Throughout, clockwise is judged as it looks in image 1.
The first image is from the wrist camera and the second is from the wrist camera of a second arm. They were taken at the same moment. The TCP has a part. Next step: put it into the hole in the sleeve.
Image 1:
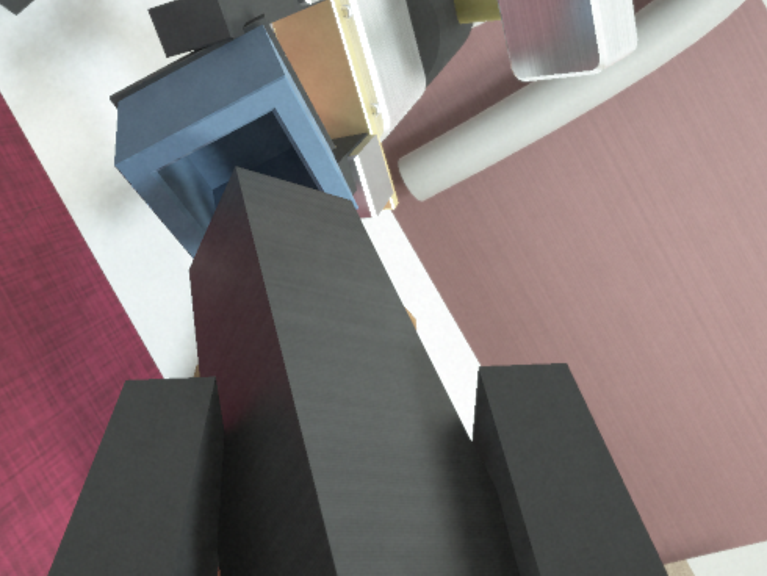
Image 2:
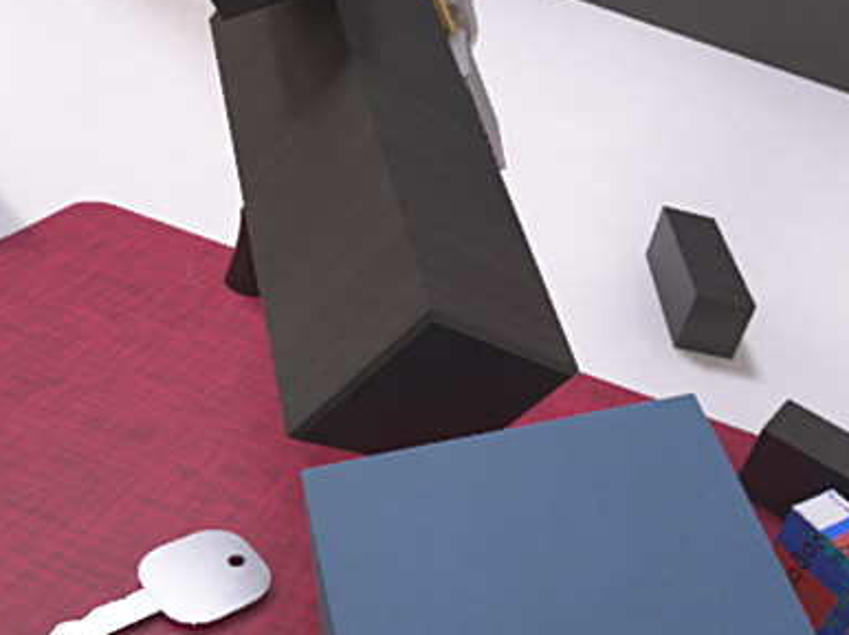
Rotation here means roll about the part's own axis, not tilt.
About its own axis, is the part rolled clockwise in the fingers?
yes
